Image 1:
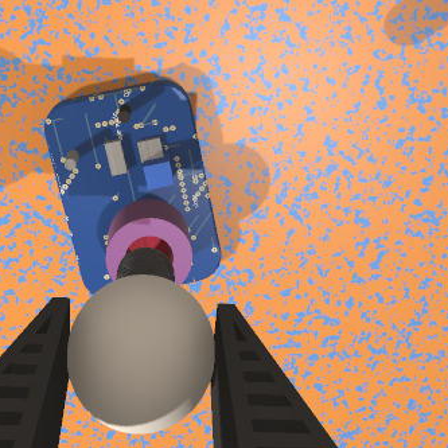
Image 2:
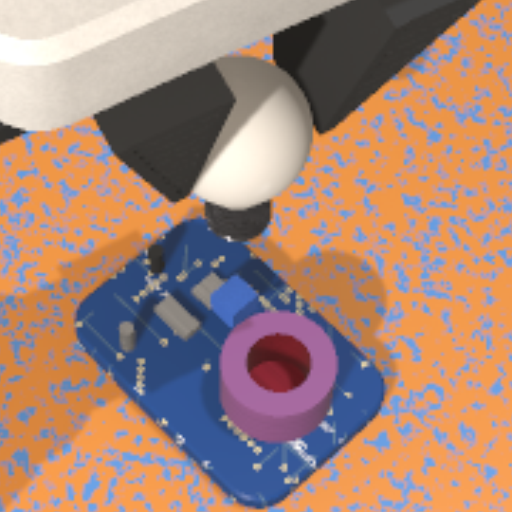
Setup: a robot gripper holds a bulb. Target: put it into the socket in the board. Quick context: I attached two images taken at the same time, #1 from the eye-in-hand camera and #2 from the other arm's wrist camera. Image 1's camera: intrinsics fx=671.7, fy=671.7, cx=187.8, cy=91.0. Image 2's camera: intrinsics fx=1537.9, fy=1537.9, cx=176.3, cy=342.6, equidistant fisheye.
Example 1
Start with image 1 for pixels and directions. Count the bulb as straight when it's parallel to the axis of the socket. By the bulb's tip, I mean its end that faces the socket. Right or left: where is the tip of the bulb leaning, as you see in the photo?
right

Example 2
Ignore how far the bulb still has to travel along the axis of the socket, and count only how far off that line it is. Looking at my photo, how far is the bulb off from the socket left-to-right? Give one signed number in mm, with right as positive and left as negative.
-1.0 mm

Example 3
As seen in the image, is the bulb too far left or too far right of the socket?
Too far left

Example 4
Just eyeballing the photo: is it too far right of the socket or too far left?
It's too far left.

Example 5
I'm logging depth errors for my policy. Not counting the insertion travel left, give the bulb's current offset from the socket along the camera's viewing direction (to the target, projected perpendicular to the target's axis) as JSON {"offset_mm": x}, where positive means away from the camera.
{"offset_mm": -16.9}
